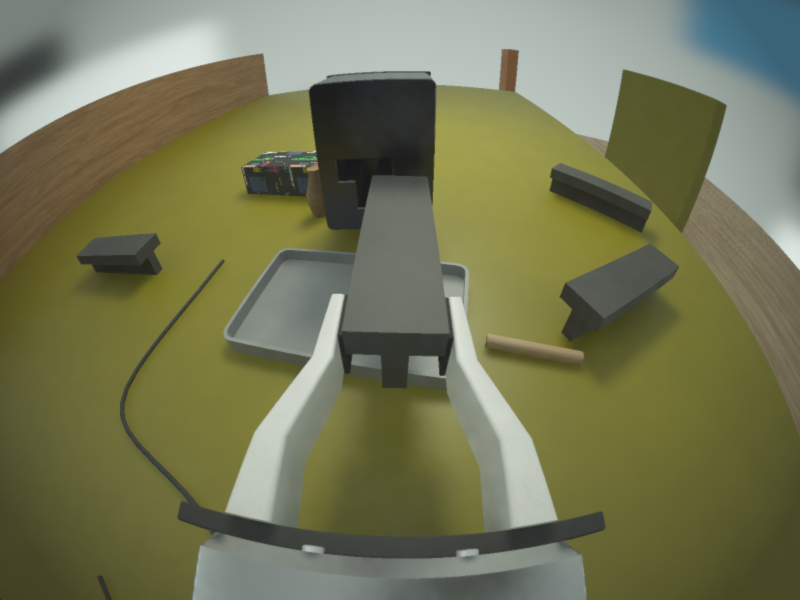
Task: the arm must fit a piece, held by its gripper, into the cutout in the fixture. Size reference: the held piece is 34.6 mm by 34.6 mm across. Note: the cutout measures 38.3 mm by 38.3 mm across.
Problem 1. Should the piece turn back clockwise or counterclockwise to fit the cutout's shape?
counterclockwise

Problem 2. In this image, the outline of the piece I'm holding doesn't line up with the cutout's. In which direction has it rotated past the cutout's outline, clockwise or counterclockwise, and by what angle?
Clockwise, 2°.
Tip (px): (399, 199)
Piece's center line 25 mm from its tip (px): (398, 218)
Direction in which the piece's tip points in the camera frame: [0.01, -0.69, 0.72]
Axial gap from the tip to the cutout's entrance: 21.0 mm
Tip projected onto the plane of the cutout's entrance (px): (399, 187)
